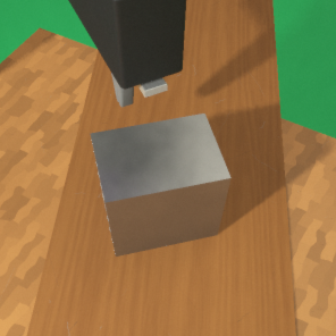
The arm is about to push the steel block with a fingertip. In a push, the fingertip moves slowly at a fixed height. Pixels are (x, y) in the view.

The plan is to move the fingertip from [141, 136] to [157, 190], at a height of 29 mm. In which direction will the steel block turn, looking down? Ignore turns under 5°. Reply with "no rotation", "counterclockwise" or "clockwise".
no rotation
